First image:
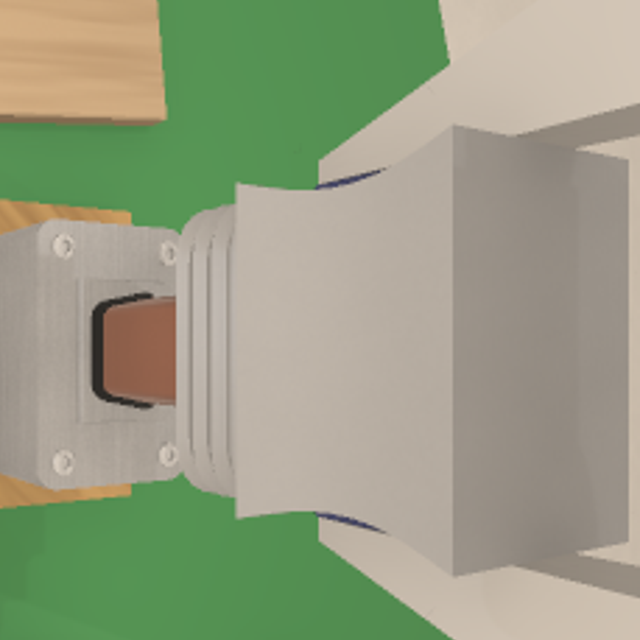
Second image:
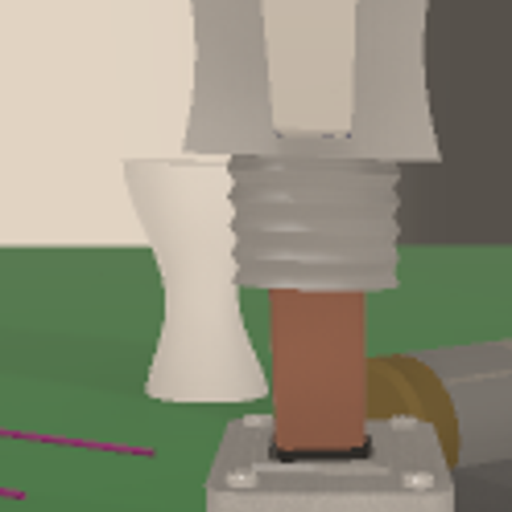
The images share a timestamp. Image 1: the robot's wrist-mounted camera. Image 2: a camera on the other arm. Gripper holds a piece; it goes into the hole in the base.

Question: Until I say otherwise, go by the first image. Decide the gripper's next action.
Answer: It's lined up and straight, so guide it straight in.
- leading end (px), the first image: (130, 350)
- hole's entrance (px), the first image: (125, 350)
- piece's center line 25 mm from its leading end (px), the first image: (229, 350)
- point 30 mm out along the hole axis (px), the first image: (246, 350)
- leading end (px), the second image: (321, 436)
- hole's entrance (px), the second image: (321, 445)
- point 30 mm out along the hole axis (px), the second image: (317, 251)
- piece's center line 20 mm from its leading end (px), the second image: (318, 309)
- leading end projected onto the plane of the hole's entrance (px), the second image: (321, 445)
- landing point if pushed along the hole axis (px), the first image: (125, 350)
